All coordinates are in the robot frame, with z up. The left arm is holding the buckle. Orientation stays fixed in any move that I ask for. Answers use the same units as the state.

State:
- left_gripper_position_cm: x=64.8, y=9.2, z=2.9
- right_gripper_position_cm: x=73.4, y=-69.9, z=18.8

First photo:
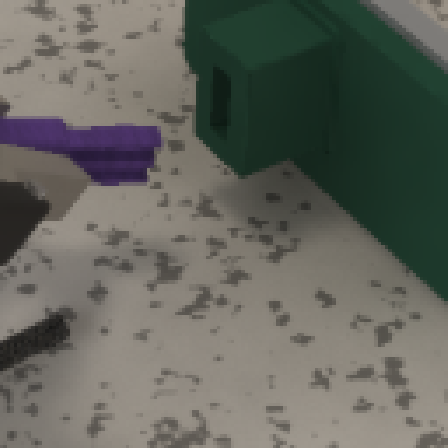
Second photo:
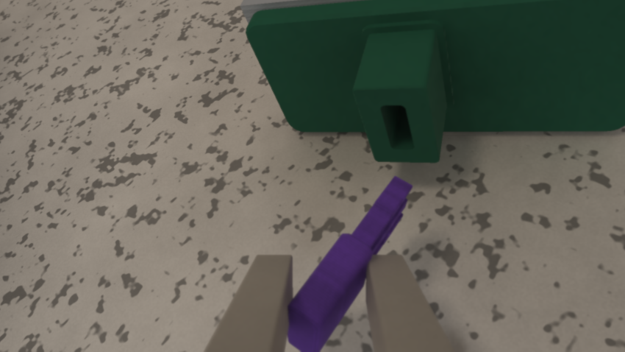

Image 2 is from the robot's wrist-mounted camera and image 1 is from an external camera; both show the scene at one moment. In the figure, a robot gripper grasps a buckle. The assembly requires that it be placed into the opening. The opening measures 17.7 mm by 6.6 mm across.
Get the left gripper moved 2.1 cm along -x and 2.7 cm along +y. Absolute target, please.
x=62.7, y=11.9, z=2.9
